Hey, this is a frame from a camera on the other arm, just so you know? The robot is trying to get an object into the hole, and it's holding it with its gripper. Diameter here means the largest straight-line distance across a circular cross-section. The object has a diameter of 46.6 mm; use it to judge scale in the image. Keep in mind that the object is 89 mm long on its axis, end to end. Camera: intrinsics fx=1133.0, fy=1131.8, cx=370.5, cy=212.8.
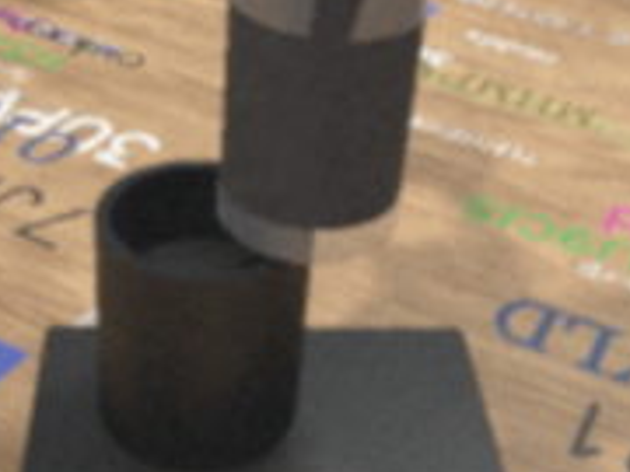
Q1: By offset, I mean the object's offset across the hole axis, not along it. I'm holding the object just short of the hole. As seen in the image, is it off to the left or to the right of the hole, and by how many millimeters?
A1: To the right, 26 mm
